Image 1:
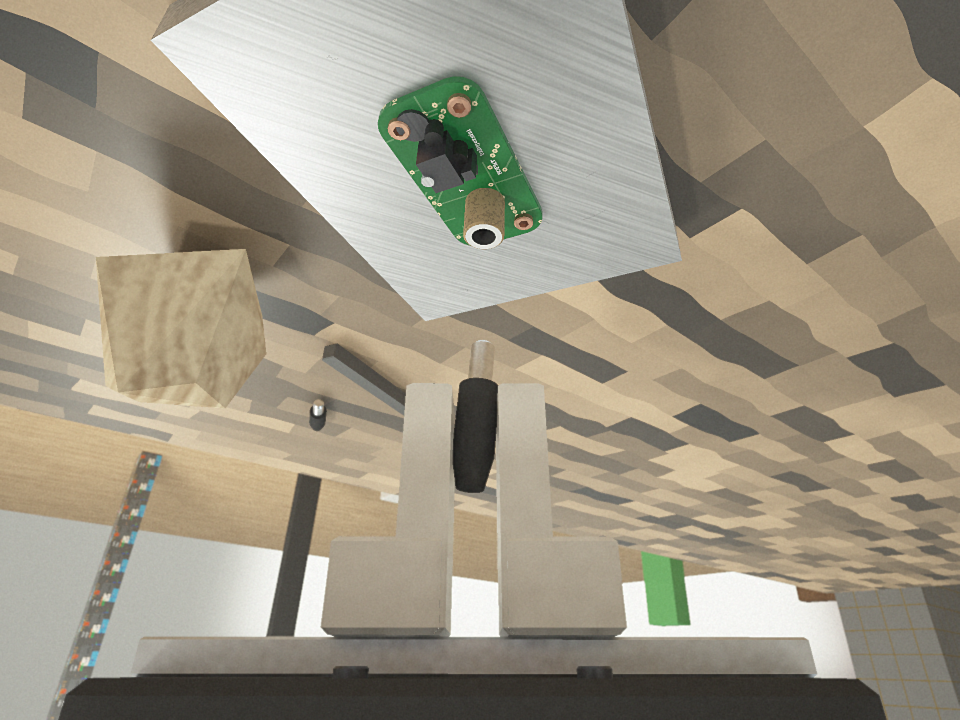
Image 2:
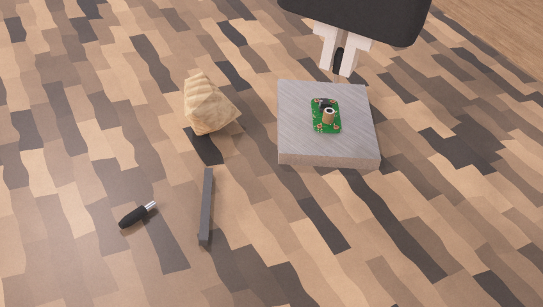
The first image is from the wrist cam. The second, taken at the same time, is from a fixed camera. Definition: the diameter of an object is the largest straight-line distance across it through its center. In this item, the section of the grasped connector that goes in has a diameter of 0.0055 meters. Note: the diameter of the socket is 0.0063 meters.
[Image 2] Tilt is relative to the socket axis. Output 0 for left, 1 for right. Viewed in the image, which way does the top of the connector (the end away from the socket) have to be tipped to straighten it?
1
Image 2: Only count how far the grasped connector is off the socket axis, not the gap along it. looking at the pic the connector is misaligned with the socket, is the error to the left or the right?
to the right
